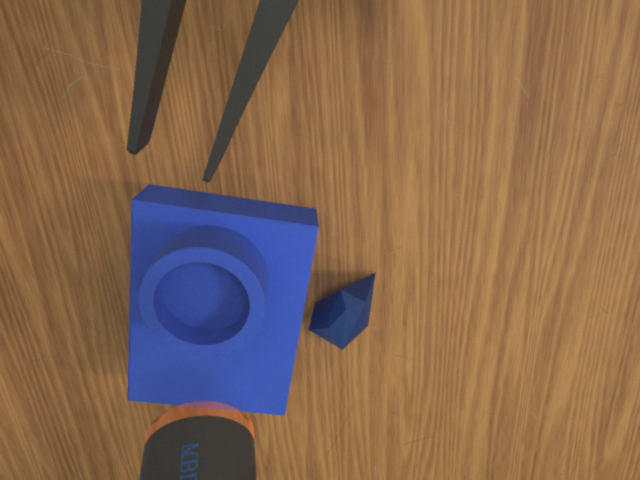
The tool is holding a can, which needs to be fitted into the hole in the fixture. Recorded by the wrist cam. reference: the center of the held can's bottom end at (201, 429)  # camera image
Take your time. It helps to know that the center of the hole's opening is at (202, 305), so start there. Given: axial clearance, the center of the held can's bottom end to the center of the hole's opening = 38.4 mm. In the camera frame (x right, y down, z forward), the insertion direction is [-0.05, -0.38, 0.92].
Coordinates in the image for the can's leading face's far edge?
(191, 455)
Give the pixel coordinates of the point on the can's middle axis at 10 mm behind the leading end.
(199, 462)
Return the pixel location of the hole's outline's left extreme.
(154, 292)
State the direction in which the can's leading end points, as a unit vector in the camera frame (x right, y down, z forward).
[-0.17, -0.55, 0.82]
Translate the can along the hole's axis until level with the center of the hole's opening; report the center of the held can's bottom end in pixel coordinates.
(221, 349)
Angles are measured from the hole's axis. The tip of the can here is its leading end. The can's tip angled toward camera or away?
toward
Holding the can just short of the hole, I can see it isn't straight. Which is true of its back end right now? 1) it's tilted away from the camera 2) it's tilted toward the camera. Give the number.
1
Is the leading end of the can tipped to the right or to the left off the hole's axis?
left
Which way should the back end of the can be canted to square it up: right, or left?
It should be canted left.
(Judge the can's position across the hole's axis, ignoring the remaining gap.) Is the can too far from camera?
Yes
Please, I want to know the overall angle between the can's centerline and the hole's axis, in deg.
13.4
